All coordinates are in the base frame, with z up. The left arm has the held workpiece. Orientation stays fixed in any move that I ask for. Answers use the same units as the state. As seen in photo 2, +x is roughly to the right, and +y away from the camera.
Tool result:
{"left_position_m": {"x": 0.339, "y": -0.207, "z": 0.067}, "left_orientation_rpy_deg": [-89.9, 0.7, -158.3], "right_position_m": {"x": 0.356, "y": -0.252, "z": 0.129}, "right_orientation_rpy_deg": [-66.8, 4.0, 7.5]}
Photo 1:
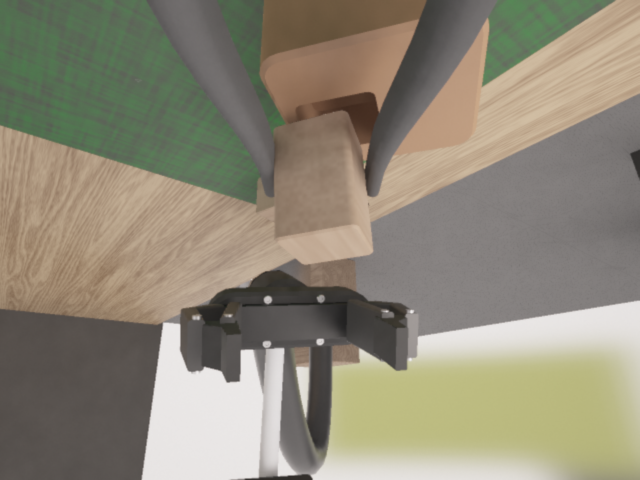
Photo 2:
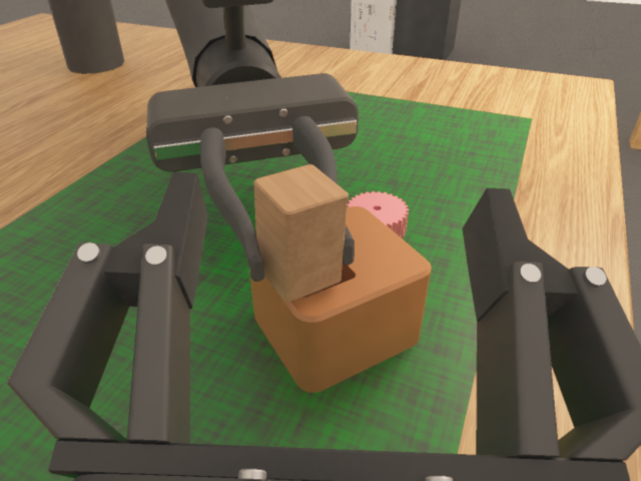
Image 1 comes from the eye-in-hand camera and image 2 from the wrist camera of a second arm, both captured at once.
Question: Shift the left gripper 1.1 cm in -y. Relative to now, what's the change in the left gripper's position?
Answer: {"x": 0.000, "y": -0.011, "z": 0.000}
